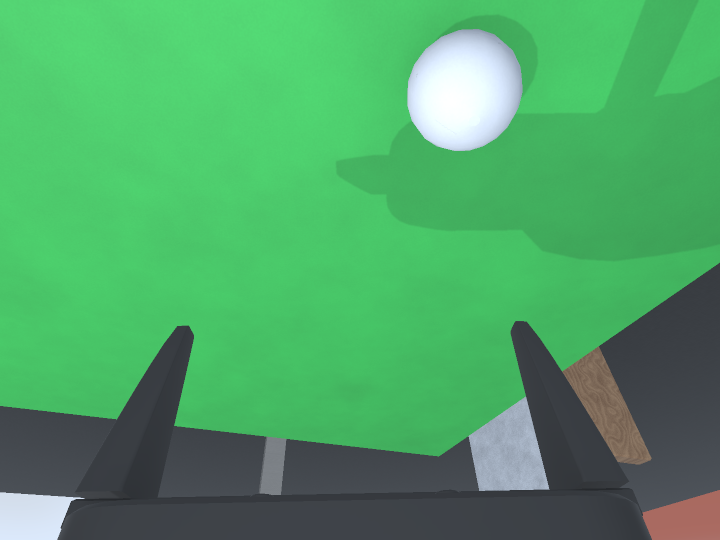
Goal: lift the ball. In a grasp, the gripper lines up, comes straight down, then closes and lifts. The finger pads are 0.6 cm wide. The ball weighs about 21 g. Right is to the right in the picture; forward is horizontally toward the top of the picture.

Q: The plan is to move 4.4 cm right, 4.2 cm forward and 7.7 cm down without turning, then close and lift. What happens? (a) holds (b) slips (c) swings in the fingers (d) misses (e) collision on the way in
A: a
